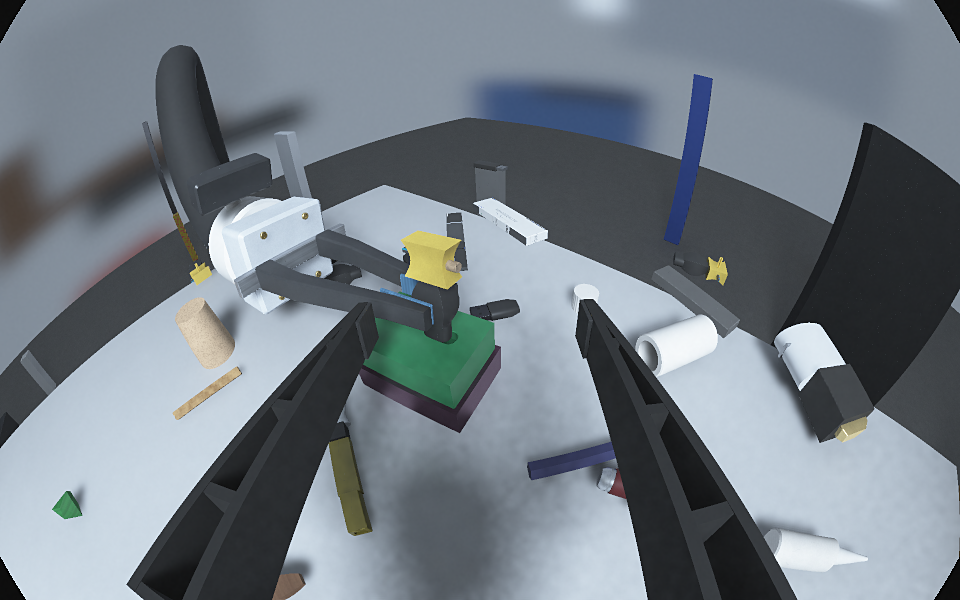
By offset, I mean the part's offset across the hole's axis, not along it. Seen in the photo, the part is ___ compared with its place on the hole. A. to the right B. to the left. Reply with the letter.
B
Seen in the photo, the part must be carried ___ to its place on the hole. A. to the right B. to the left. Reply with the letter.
A
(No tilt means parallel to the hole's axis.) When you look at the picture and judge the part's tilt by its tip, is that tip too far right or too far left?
The tip is too far left.
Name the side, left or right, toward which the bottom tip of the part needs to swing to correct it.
right
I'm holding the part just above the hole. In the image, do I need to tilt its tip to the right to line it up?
Yes
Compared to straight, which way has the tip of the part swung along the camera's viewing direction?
Toward the camera
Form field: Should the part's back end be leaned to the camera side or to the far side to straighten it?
The back end should be leaned 6° to the camera side.
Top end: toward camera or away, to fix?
toward
